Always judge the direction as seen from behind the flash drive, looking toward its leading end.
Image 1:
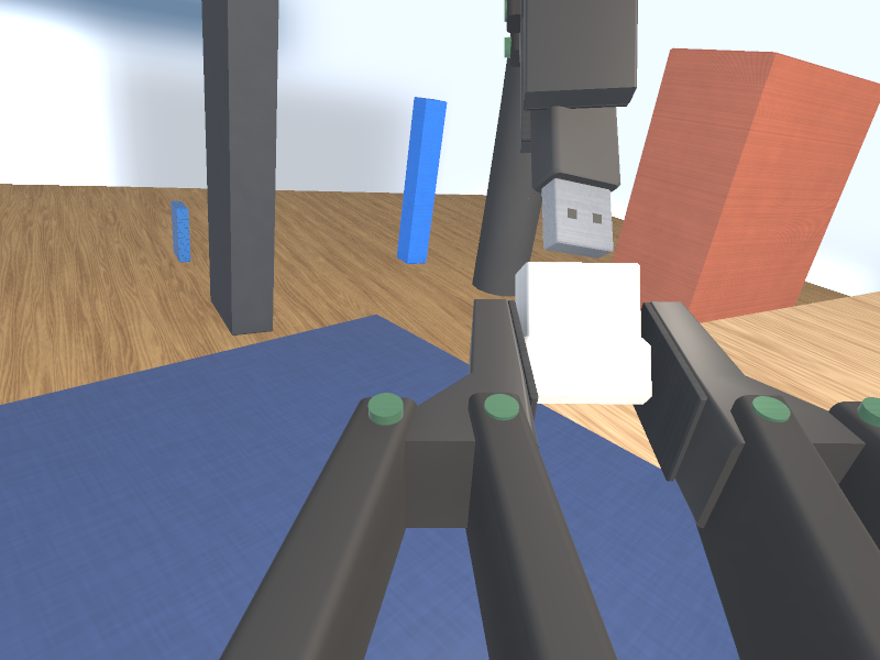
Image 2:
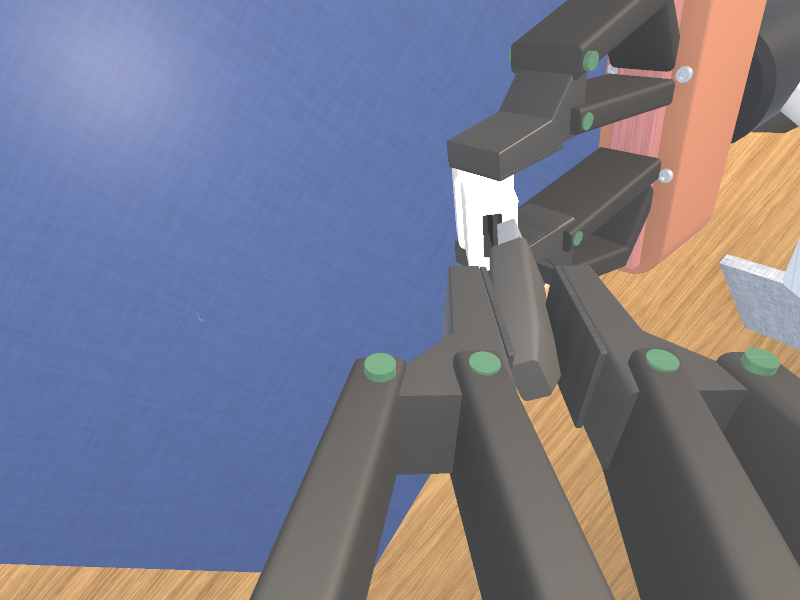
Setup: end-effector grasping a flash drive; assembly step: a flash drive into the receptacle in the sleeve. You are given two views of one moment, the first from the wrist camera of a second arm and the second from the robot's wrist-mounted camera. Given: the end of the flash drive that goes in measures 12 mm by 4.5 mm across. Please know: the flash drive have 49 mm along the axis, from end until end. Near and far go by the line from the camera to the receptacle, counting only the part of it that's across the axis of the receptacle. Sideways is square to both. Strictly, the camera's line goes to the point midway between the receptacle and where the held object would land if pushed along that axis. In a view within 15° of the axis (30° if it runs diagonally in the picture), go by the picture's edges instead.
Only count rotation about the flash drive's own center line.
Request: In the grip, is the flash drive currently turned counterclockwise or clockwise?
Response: counterclockwise
